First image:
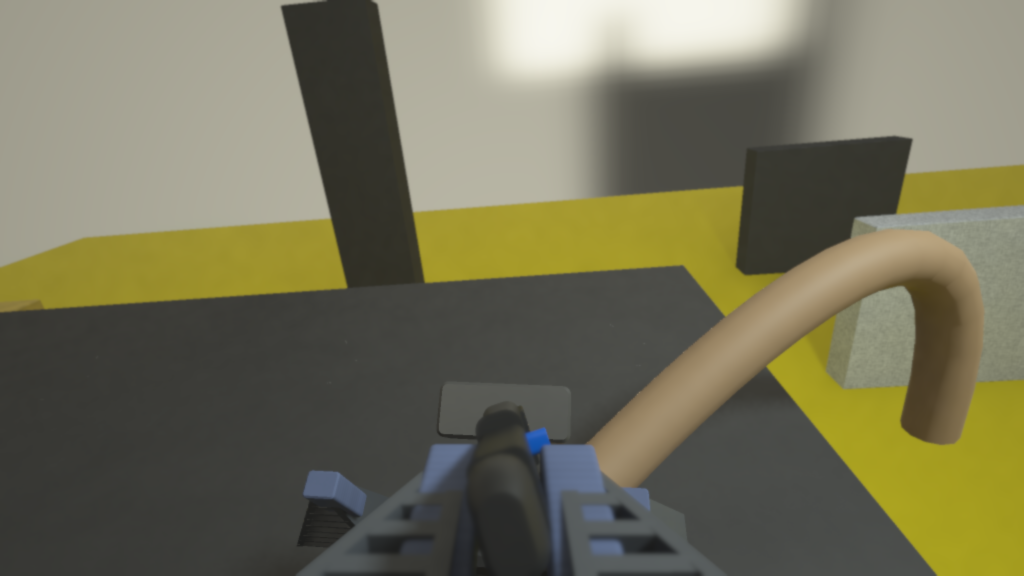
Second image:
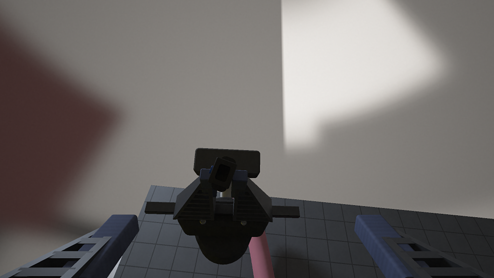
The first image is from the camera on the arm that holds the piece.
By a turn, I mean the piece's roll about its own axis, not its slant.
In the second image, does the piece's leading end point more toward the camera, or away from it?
toward
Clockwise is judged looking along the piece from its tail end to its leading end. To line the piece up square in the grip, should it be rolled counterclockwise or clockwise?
clockwise
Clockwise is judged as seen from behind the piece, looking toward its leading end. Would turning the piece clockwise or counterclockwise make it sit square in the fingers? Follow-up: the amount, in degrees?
clockwise, 18°
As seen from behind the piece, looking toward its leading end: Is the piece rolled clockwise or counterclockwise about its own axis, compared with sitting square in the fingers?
counterclockwise
